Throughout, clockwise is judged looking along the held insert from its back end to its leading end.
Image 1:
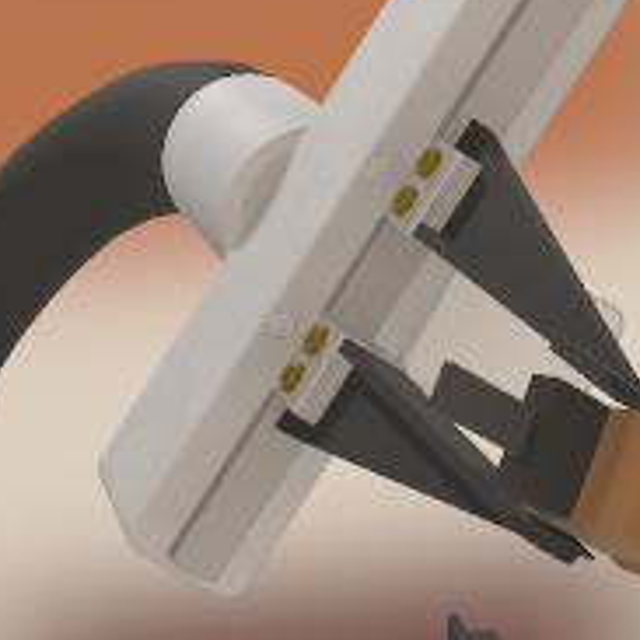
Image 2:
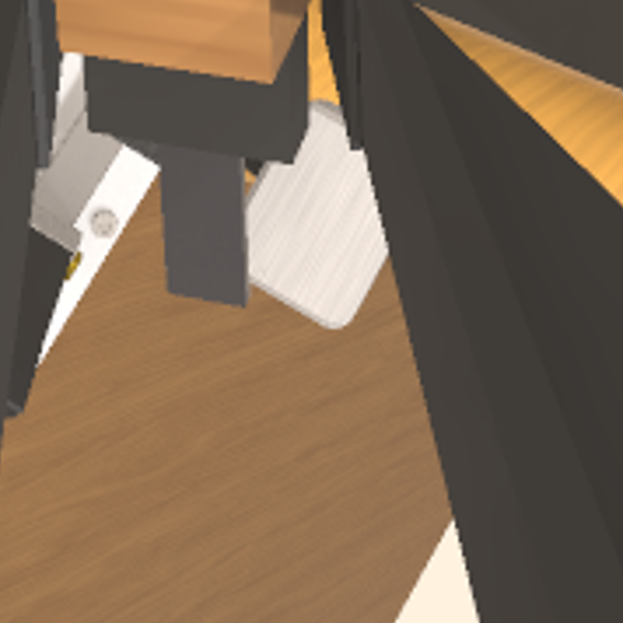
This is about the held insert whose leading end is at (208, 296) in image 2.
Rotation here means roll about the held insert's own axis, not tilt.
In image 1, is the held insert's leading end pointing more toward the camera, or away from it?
toward

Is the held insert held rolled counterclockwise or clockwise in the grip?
clockwise
